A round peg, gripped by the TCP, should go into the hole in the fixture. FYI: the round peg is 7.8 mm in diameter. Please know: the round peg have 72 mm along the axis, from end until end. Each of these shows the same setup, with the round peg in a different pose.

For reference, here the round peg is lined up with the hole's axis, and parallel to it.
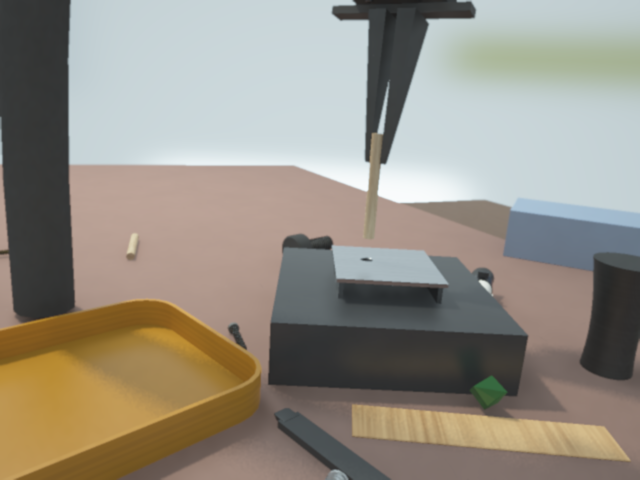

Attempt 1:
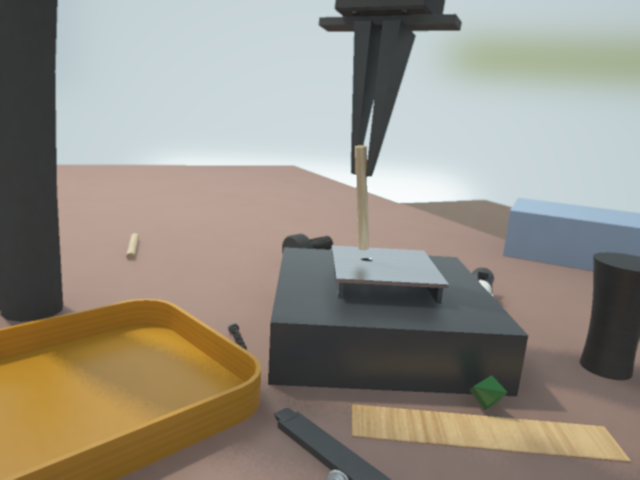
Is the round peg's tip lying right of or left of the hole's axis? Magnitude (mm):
left, 3 mm
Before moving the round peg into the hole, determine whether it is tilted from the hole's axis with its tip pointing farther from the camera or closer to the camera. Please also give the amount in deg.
farther, 5°
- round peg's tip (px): (363,248)

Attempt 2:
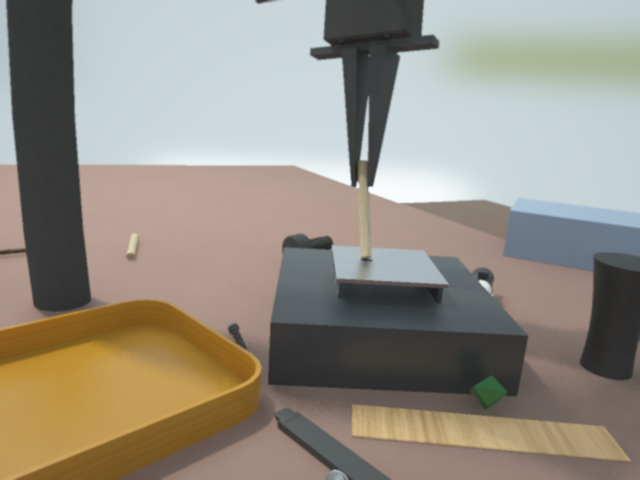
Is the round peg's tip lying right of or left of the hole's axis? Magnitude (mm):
0 mm
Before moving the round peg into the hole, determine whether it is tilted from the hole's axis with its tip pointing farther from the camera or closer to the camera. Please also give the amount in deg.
closer, 28°
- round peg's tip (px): (366,257)

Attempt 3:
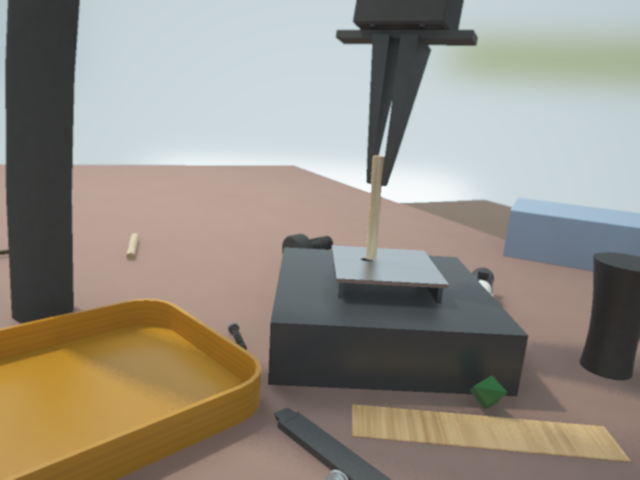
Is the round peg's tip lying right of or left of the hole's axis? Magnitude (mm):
right, 3 mm
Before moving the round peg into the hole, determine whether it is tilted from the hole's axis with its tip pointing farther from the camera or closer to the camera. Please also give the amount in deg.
farther, 1°
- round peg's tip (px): (371,257)
